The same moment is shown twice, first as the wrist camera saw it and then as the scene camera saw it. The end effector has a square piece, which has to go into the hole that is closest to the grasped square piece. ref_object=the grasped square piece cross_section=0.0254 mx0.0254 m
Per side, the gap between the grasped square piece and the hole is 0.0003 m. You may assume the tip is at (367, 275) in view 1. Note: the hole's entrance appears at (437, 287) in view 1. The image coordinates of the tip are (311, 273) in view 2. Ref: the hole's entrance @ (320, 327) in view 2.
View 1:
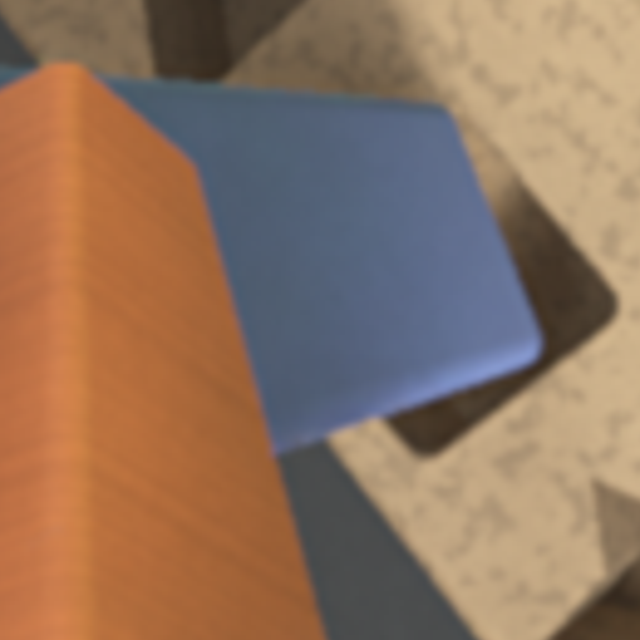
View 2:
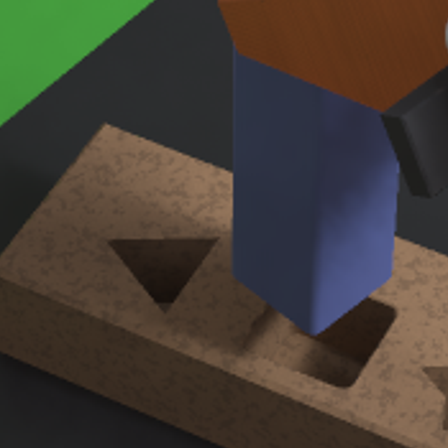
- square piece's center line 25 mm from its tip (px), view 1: (266, 291)
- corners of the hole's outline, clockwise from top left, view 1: (265, 269), (456, 102), (627, 307), (418, 467)
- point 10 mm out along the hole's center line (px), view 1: (405, 293)
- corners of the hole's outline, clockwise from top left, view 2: (293, 265), (400, 308), (347, 390), (239, 345)
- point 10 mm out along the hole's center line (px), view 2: (321, 297)
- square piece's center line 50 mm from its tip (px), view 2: (317, 110)
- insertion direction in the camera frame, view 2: [0.02, 0.71, 0.71]
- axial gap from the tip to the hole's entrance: 16.4 mm
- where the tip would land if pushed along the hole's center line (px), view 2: (310, 322)
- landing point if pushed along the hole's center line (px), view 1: (422, 267)
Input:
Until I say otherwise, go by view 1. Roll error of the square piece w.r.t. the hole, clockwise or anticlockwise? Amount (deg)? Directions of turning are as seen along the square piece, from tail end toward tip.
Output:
clockwise, 18°
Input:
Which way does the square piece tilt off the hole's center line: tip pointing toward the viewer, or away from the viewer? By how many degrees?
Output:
0°
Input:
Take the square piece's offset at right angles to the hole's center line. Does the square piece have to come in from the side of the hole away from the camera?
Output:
Yes
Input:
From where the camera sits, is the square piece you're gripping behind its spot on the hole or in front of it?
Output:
Behind
